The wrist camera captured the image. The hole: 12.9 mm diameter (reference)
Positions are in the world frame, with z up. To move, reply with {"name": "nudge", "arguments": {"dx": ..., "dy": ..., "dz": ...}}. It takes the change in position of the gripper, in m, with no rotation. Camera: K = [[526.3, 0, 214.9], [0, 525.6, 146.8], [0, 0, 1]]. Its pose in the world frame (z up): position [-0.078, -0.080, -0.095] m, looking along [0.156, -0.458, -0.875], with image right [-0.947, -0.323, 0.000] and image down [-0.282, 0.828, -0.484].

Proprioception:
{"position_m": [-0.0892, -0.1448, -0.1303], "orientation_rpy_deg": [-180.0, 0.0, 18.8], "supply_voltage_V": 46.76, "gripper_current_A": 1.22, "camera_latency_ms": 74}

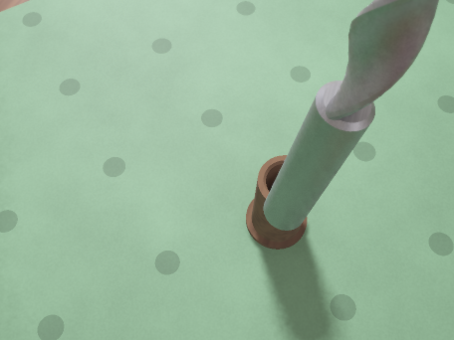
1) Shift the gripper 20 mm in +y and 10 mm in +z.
{"name": "nudge", "arguments": {"dx": 0.0000, "dy": 0.0200, "dz": 0.0100}}
